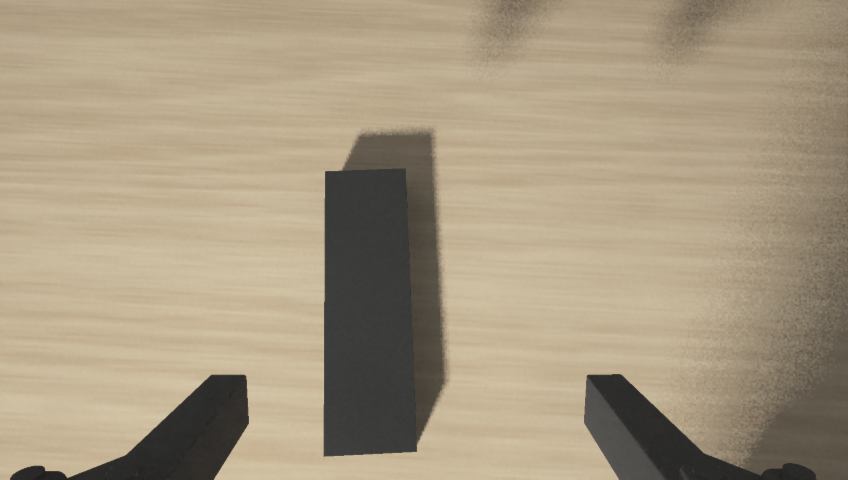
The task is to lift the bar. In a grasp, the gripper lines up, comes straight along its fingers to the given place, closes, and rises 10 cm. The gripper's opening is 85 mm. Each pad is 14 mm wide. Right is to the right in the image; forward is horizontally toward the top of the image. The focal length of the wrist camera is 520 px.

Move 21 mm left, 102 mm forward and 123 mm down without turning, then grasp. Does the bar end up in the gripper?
Yes.

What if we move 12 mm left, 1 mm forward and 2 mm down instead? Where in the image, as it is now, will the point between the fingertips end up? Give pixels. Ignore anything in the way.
[371, 395]

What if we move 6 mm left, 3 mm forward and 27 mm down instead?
[396, 386]

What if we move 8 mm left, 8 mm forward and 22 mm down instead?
[390, 370]

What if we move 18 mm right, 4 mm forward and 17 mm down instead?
[480, 382]
